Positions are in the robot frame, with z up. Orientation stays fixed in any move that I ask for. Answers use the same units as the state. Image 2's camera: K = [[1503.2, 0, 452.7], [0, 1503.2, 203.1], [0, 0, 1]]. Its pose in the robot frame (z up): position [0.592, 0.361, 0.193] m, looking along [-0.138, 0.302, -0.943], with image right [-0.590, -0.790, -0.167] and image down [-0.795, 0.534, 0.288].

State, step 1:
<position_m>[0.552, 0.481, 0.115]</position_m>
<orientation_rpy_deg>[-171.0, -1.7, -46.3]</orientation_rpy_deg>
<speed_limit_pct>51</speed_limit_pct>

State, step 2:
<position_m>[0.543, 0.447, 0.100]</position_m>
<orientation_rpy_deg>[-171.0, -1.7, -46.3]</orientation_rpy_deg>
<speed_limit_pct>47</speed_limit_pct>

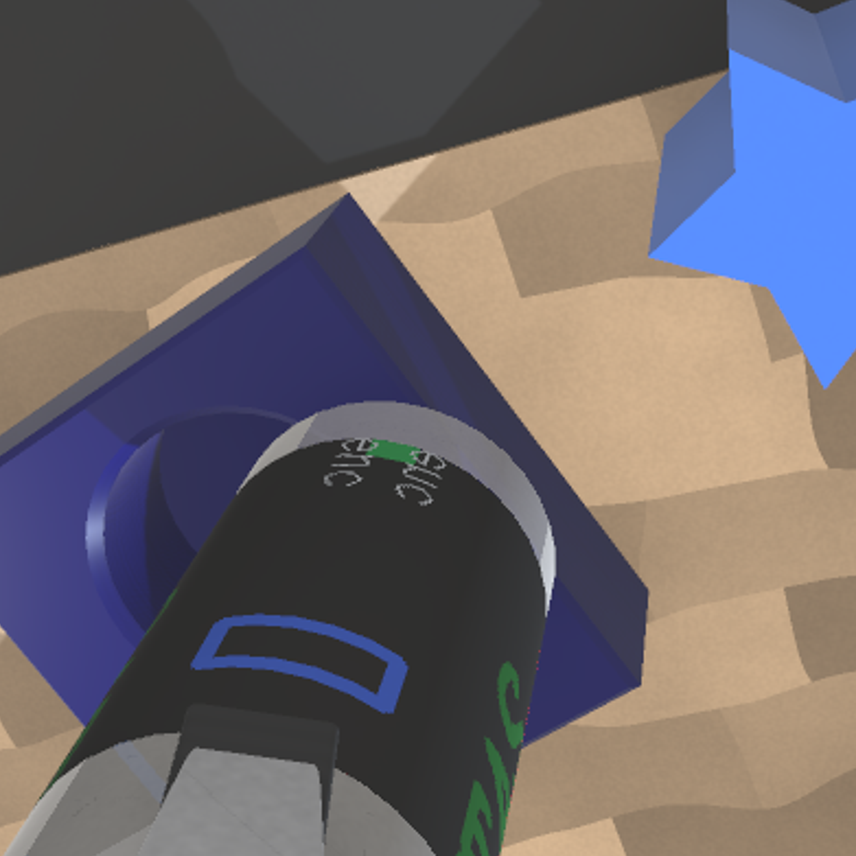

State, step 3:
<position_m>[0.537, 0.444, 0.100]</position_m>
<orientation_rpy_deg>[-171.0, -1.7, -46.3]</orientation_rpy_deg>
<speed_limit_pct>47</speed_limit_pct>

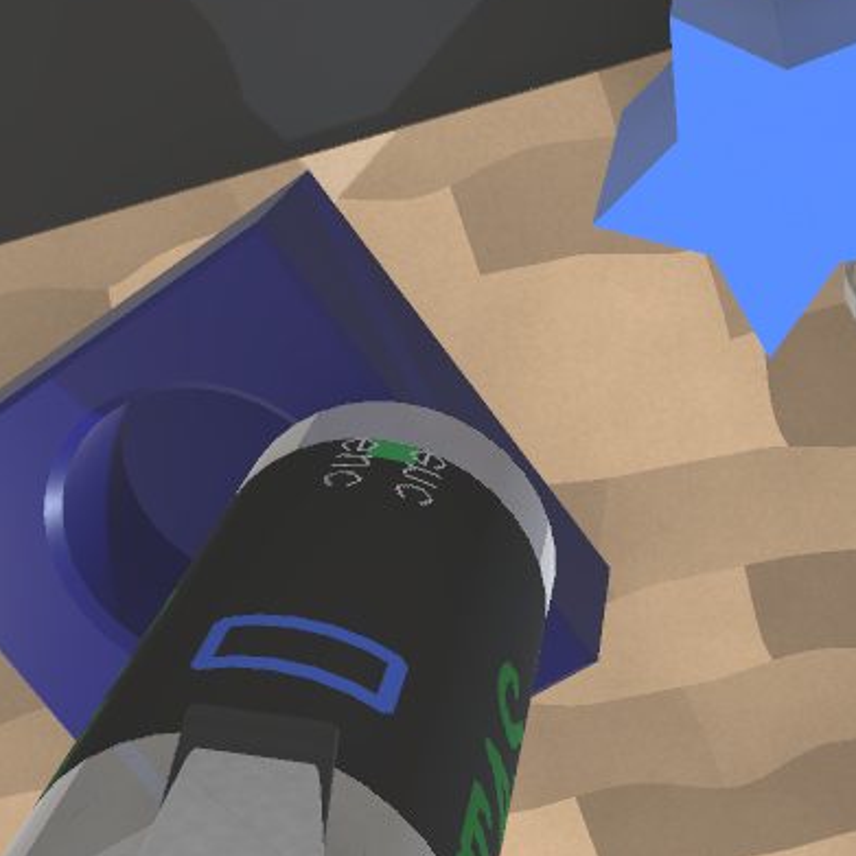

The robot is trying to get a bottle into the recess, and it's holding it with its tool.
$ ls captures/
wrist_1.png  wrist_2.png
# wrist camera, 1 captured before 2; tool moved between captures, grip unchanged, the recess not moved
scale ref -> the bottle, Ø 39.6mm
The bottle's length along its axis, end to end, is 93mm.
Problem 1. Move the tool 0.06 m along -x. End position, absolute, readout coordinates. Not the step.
[0.477, 0.444, 0.100]
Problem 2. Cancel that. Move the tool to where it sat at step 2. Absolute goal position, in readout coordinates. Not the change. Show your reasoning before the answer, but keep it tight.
Now at [0.537, 0.444, 0.100]
Move by [0.006, 0.003, 0.000]
x: 0.537 + 0.006 = 0.543
y: 0.444 + 0.003 = 0.447
z: 0.100 + 0.000 = 0.100
Final answer: [0.543, 0.447, 0.100]
